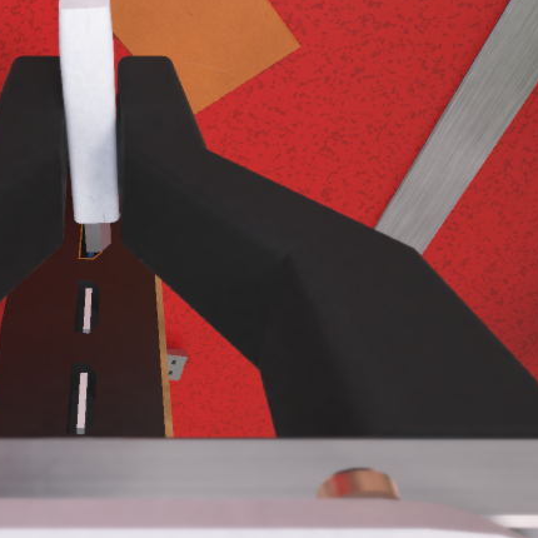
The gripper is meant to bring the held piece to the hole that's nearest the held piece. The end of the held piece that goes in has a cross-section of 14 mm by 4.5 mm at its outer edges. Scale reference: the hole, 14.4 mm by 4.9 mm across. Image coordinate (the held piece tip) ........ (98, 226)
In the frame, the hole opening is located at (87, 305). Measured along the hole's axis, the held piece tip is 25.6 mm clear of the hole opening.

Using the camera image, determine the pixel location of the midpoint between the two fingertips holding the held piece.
(92, 103)
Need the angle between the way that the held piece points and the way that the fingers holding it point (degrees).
89
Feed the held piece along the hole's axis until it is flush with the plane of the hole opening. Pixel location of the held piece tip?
(98, 316)
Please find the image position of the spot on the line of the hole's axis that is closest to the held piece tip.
(87, 215)
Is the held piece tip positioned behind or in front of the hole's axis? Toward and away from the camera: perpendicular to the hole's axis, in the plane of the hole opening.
In front
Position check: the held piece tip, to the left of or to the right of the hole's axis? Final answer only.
Right
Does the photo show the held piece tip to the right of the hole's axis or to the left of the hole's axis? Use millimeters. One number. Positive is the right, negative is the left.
2
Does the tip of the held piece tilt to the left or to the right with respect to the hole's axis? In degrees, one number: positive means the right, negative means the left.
3
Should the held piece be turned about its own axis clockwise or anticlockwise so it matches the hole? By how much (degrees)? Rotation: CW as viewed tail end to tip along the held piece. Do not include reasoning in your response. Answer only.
2° clockwise
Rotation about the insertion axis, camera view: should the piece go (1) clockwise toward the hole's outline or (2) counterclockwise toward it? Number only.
1
